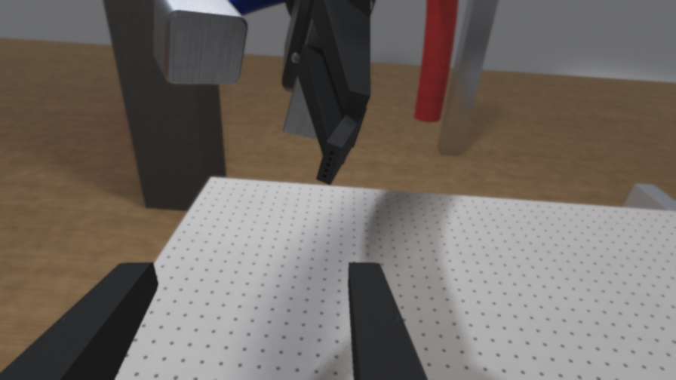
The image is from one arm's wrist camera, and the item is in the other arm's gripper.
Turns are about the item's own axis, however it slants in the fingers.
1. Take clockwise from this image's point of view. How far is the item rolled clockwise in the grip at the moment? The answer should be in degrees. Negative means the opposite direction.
-2.9
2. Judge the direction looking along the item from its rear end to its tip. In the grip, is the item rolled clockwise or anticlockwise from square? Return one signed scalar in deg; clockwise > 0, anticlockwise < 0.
2.9
